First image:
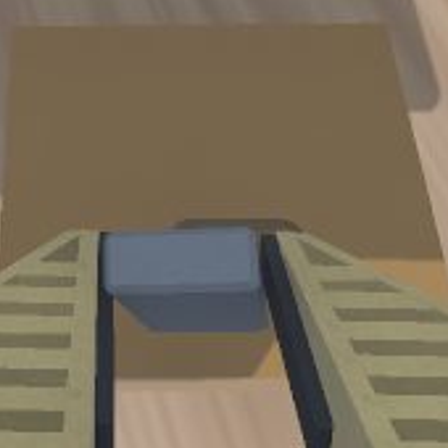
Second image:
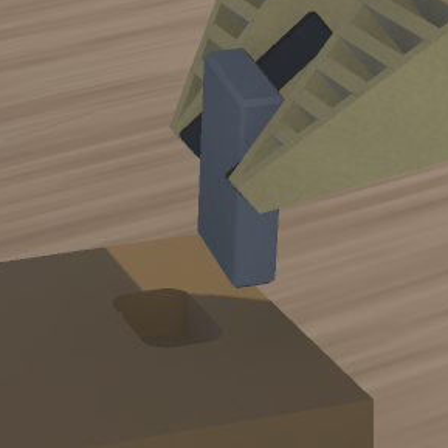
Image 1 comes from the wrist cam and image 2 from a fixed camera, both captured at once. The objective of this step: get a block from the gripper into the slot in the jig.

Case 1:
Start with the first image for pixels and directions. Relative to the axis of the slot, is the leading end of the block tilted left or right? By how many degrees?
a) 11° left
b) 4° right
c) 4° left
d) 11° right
d
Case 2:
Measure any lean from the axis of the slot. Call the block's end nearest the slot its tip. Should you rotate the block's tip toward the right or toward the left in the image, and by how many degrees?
Toward the left, 11°
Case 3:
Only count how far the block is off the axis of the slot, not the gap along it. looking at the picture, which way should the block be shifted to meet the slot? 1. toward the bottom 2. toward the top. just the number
2
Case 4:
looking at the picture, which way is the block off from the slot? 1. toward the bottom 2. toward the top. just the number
1
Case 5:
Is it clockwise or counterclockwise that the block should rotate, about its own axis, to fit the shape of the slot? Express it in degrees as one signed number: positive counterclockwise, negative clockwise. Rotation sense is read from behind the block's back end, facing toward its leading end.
1
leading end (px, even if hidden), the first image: x=205, y=306
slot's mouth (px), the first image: x=238, y=258
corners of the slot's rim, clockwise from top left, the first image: x=165, y=219, x=304, y=219, x=317, y=300, x=169, y=300
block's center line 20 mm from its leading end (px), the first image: x=189, y=279
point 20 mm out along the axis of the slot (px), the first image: x=257, y=227
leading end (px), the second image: x=235, y=258
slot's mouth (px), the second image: x=166, y=317
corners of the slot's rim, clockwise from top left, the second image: x=104, y=296, x=180, y=285, x=231, y=338, x=150, y=350
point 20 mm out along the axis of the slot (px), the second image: x=162, y=193
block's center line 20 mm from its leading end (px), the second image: x=240, y=141
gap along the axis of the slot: 10.7 mm
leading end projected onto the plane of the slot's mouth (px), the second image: x=237, y=325
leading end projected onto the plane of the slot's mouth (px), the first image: x=199, y=318
